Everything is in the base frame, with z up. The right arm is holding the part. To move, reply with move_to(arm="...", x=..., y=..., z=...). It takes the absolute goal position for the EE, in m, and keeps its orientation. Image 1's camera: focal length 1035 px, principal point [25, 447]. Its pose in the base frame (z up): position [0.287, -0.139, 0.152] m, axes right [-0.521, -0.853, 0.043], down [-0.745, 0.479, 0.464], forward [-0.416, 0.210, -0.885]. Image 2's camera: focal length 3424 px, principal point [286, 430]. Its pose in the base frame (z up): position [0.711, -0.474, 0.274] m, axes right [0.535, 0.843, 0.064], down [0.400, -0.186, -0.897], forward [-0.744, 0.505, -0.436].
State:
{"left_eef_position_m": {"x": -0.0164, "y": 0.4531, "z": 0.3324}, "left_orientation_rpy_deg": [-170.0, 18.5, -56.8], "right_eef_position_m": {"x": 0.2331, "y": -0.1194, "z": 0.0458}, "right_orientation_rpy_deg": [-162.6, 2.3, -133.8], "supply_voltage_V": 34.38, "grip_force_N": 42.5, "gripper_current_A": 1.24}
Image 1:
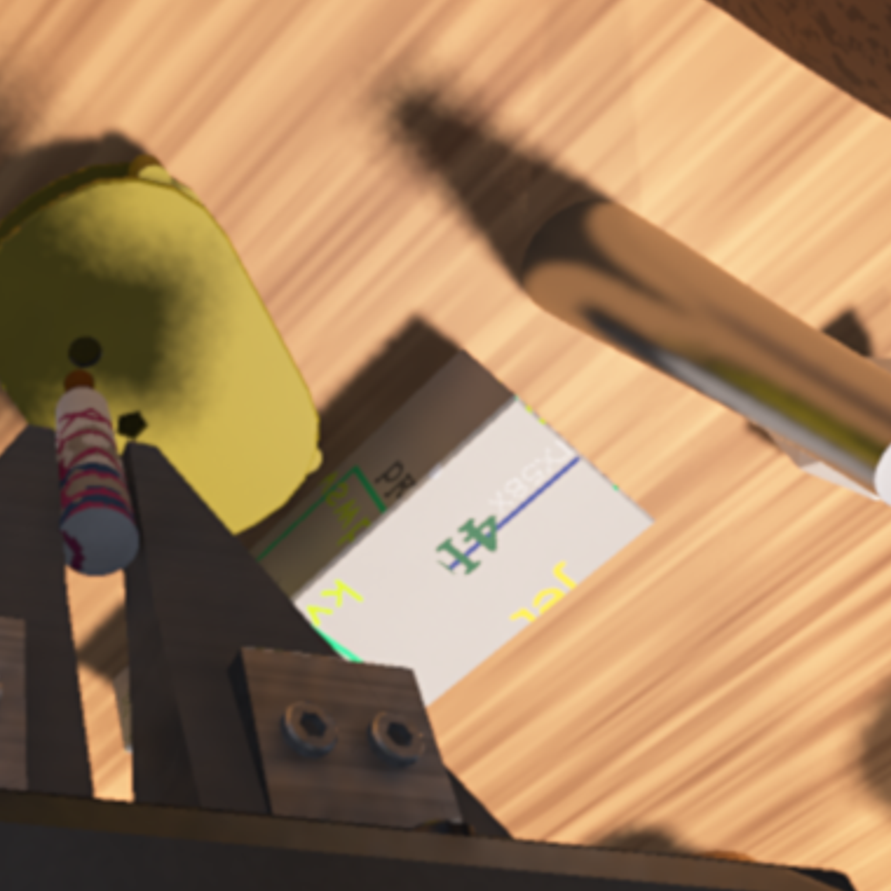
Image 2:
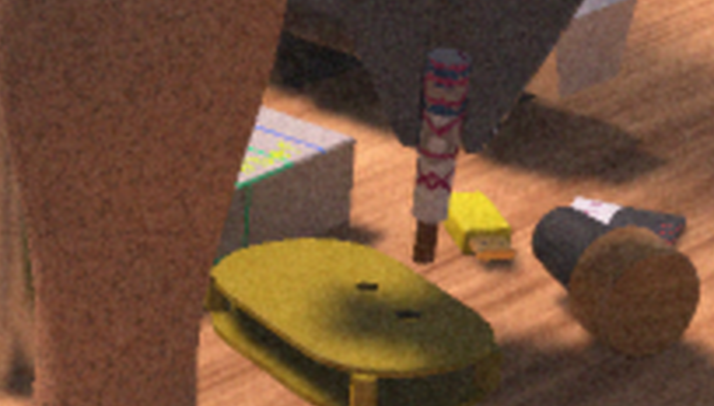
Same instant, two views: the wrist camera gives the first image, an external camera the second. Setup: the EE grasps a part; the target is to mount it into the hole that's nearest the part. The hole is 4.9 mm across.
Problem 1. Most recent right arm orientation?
[-162.6, 2.3, -133.8]
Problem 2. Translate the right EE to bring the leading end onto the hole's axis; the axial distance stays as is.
move_to(arm="right", x=0.2320, y=-0.1209, z=0.0458)
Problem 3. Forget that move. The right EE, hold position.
move_to(arm="right", x=0.2331, y=-0.1194, z=0.0458)
